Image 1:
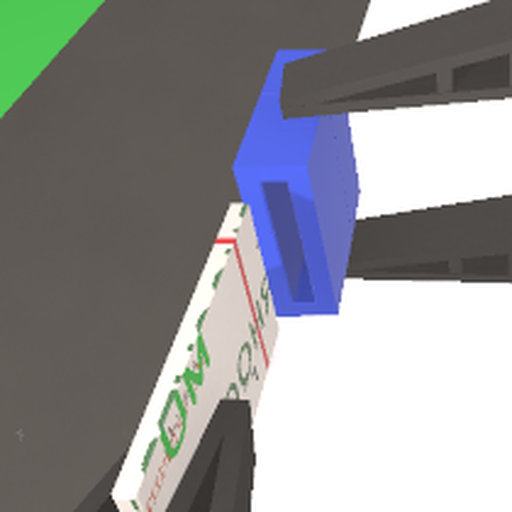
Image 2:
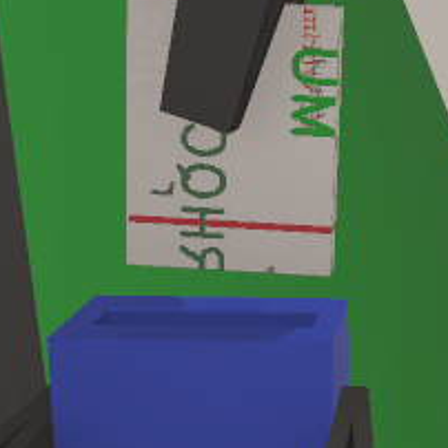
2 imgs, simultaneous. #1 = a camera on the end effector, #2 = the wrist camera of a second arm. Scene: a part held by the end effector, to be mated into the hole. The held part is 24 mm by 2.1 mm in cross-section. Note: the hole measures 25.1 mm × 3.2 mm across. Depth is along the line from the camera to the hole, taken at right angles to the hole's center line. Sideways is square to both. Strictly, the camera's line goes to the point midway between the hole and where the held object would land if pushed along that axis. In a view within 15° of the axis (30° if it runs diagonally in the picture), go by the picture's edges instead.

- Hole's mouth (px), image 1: [290, 247]
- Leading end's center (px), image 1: [257, 269]
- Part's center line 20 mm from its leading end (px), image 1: [203, 428]
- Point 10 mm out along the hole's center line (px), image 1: [272, 315]
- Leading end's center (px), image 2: [231, 267]
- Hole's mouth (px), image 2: [206, 317]
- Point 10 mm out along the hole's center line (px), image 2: [203, 235]
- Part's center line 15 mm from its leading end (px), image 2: [233, 145]
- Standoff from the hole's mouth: 4.7 mm
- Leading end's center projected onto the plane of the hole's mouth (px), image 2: [232, 304]
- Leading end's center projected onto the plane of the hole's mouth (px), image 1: [266, 238]
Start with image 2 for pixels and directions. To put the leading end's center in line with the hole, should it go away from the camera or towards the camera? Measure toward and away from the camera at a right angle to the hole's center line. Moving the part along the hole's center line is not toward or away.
Towards
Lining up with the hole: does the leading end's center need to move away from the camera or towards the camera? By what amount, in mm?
Towards, 1.9 mm
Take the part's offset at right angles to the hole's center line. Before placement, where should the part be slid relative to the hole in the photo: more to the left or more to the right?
It should be slid more to the left.
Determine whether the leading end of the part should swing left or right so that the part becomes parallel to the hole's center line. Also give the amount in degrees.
Right, 2.7°
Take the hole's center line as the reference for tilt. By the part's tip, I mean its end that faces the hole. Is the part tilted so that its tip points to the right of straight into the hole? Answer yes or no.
no
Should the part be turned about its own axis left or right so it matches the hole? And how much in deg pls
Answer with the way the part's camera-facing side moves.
Right, 0.3°
